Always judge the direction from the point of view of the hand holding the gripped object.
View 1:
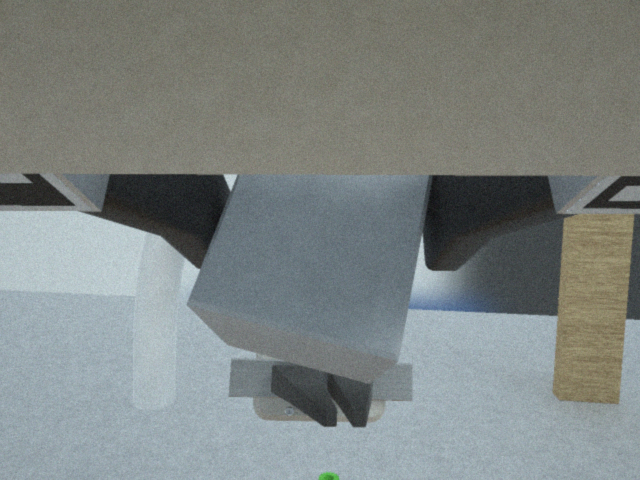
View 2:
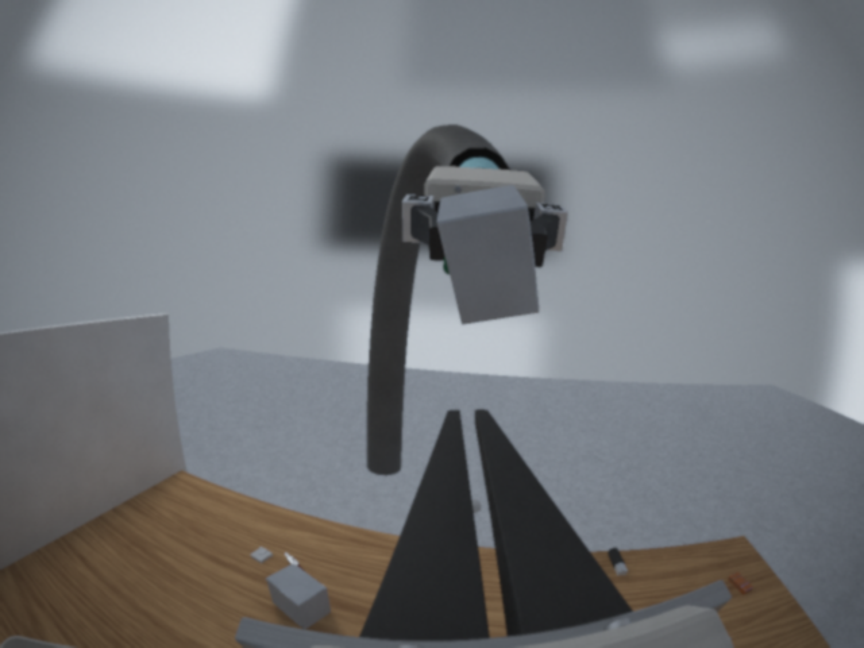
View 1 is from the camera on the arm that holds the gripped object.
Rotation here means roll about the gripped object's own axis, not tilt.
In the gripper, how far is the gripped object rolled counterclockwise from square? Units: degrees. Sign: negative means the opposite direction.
-14
